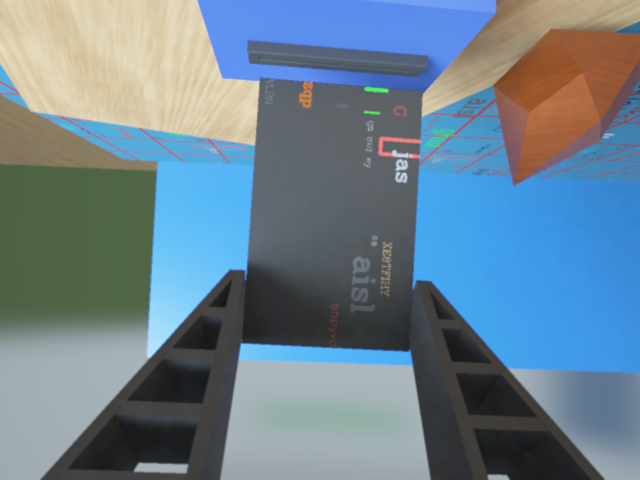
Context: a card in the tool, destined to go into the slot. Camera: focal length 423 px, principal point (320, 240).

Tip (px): (342, 84)
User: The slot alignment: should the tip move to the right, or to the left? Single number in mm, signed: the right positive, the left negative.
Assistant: -1.9
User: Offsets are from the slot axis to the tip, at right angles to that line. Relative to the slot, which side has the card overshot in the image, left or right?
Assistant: Right
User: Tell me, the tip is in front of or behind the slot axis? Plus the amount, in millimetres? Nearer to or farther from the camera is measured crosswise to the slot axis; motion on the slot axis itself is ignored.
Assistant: In front, 9.6 mm
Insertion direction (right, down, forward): [0.04, -1.00, 0.04]
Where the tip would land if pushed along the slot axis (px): (343, 52)
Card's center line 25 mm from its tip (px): (337, 159)
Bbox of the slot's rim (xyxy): [262, 58, 409, 72]
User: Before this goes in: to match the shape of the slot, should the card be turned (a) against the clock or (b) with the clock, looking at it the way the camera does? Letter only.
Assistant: b
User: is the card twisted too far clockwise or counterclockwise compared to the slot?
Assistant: counterclockwise
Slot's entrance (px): (337, 65)
